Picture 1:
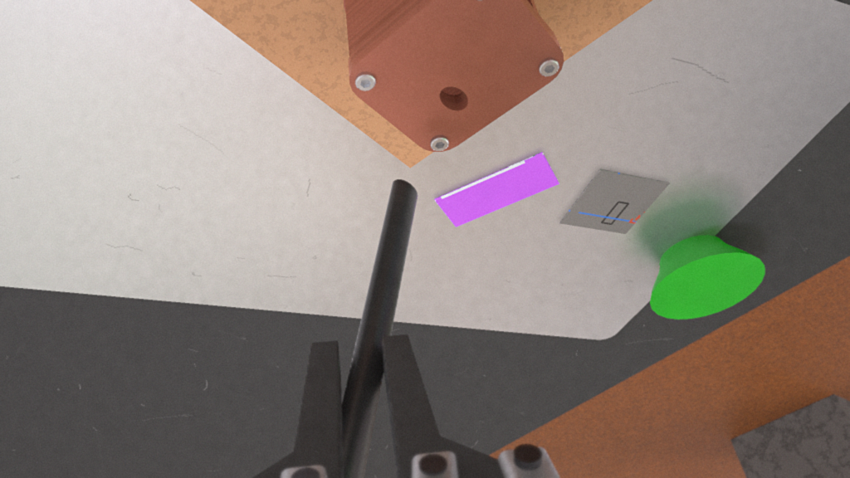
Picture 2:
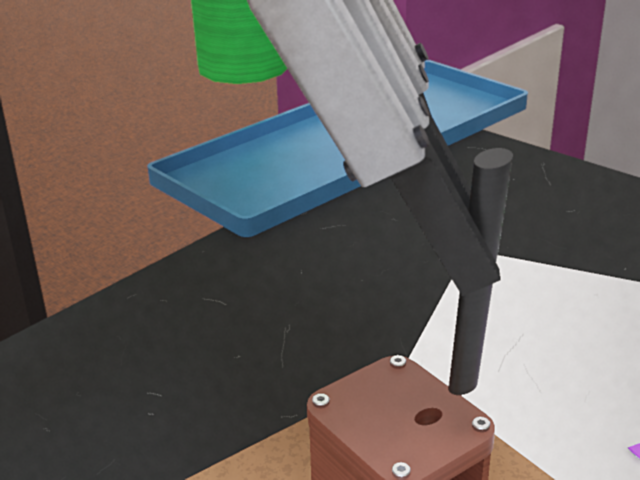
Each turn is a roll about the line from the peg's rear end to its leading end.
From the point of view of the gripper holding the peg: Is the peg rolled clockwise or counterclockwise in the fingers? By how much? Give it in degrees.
31 degrees counterclockwise
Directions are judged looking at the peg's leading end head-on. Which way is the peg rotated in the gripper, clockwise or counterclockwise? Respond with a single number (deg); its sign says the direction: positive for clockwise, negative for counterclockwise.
31
